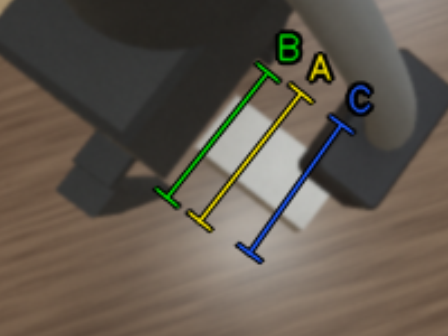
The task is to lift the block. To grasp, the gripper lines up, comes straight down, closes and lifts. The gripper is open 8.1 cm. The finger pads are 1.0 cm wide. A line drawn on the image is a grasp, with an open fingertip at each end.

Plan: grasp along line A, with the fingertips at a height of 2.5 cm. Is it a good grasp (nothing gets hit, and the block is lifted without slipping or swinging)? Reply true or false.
true
